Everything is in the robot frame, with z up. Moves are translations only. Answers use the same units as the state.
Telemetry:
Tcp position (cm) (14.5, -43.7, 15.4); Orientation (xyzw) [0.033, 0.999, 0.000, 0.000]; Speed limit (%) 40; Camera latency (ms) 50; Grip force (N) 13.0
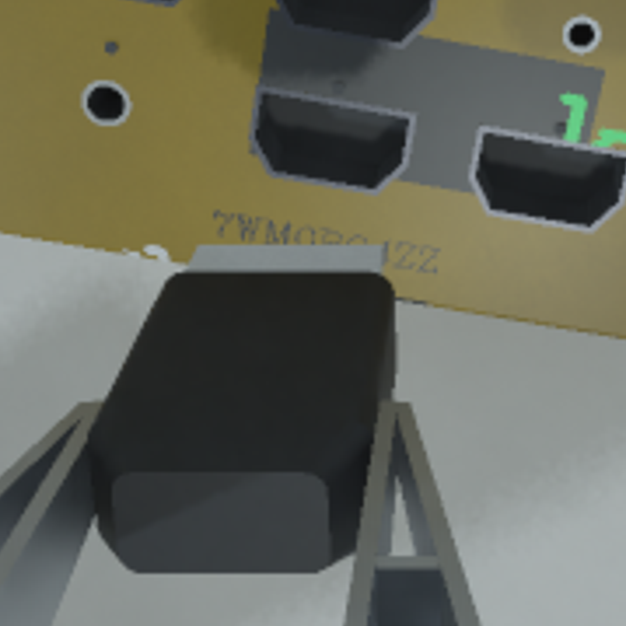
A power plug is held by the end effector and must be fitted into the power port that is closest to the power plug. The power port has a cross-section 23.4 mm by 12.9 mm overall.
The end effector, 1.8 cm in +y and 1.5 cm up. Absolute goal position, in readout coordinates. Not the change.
(14.5, -41.9, 16.9)
